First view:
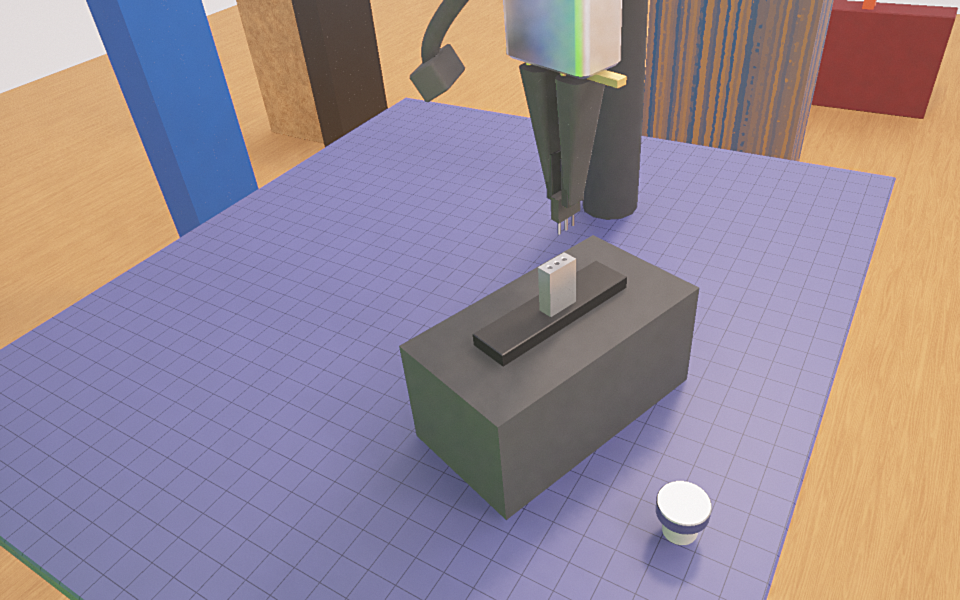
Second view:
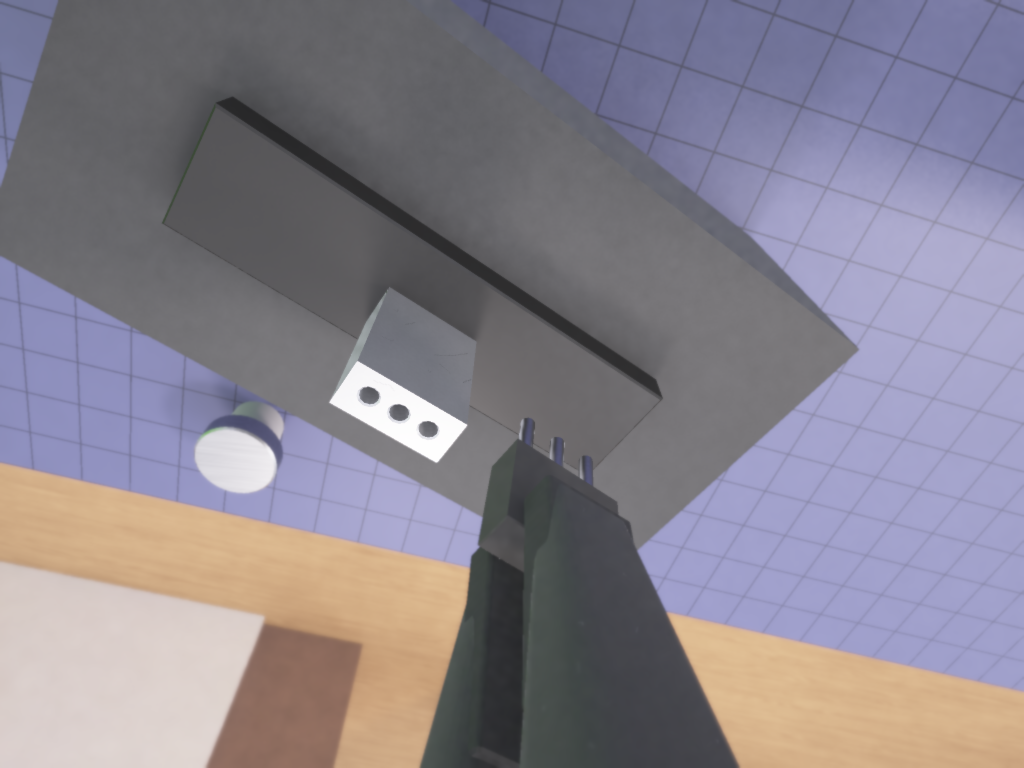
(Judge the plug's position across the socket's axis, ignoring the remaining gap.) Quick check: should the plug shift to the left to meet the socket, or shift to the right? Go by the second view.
It should shift to the left.
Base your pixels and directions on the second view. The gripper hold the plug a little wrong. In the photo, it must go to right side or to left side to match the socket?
Left side
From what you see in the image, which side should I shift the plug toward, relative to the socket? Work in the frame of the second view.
The left
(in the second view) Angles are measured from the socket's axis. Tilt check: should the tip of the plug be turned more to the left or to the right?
left
